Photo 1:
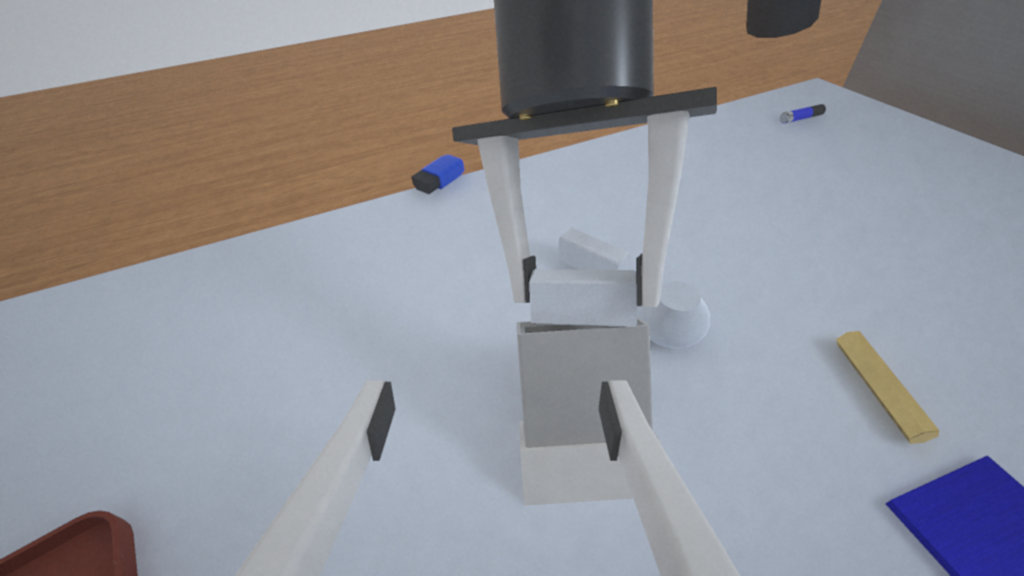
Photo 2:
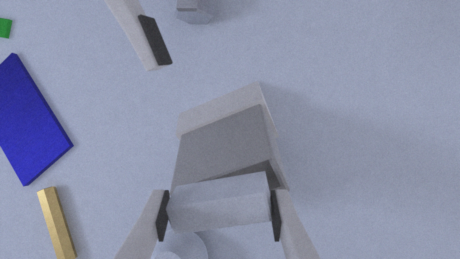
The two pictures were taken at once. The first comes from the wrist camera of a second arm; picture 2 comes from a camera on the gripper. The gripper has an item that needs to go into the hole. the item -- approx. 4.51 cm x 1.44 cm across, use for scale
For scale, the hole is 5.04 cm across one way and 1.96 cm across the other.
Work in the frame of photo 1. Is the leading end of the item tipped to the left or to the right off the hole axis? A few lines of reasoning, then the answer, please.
Leading end at [583, 318]
20 mm back along its center line: [583, 277]
If it were straight, that would be at [580, 274]
The difference has a component of 2.5 px to the right
At about 2.32 px/mm, that's 2.5 / 2.32 = 1.1 mm
Its rear end leans asin(1.1 / 20) = 3° that way, so its leading end points to the left
=> left
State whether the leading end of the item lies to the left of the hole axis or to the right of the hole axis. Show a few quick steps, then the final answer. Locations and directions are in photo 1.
Leading end at [583, 318], hole at [579, 323]
Gap along the axis ≈ 3.2 mm
Pushed straight in, it lands at [583, 325]
Its miss has a component of 4.2 px to the right
Scale that way ≈ 2.22 px/mm
Offset = 4.2 / 2.22 = 1.9 mm
=> right
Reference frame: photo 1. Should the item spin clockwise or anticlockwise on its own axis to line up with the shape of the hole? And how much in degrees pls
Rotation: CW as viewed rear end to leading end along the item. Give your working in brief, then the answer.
Across its leading end, its midline runs from [535, 317] to [632, 320]
Matched to the hole, that would run from [534, 321] to [631, 316]
So it's rolled about 10° clockwise
=> 10 deg anticlockwise
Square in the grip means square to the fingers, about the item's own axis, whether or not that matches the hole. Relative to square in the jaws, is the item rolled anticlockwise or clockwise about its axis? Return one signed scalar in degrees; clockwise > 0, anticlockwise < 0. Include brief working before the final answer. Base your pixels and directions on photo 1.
Across its leading end, its midline runs from [535, 317] to [632, 320]
Square in the fingers, that would run from [537, 312] to [632, 325]
So it's rolled about 14° anticlockwise
=> -14
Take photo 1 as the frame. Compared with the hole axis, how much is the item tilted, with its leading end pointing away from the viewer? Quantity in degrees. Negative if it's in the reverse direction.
16
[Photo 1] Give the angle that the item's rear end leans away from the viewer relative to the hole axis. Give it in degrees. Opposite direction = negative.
-16
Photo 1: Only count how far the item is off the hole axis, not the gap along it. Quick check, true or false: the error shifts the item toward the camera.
True
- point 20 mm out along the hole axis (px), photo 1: [576, 280]
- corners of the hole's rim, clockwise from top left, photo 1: [523, 323], [628, 315], [639, 324], [525, 332]
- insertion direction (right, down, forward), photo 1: [0.07, 0.99, 0.13]
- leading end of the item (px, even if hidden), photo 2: [223, 190]
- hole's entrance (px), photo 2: [229, 191]
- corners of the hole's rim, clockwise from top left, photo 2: [177, 194], [268, 162], [281, 189], [195, 217]
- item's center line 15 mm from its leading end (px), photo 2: [219, 207]
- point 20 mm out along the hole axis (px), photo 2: [230, 223]
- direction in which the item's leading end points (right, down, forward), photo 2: [0.10, -0.32, 0.94]
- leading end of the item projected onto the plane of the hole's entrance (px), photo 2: [223, 185]
